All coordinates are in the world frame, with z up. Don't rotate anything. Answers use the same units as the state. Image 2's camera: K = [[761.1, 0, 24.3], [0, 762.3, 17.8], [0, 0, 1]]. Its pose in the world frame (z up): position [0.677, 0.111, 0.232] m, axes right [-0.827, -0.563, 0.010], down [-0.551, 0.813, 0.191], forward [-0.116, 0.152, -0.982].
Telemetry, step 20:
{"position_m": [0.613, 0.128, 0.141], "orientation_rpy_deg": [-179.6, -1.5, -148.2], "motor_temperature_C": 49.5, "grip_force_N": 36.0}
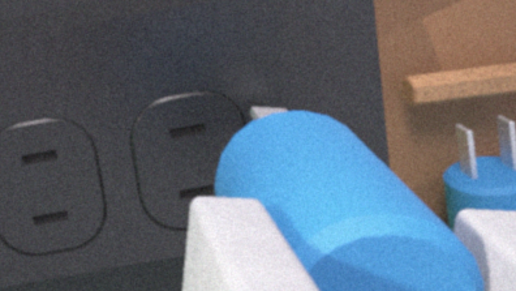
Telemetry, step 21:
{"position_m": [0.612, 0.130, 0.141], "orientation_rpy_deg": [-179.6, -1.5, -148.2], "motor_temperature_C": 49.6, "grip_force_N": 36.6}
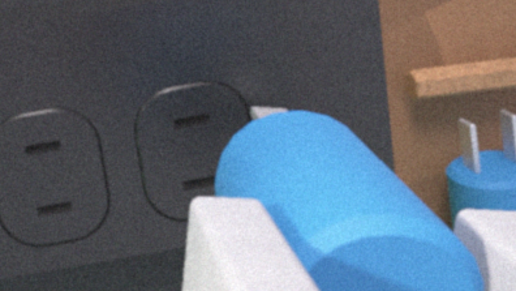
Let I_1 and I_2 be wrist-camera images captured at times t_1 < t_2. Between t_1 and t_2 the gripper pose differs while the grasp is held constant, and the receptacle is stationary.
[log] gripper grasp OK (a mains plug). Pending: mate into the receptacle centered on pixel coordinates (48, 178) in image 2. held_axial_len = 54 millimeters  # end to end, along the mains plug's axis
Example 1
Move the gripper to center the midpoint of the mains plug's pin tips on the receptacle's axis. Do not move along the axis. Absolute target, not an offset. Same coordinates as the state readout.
[0.640, 0.160, 0.141]

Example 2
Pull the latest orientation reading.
[-179.6, -1.5, -148.2]

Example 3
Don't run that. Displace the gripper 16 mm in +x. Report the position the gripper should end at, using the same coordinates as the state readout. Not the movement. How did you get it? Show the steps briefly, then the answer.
Now at [0.612, 0.130, 0.141]
Move by [0.016, 0.000, 0.000]
x: 0.612 + 0.016 = 0.628
y: 0.130 + 0.000 = 0.130
z: 0.141 + 0.000 = 0.141
=> [0.628, 0.130, 0.141]

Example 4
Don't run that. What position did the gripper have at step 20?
[0.613, 0.128, 0.141]
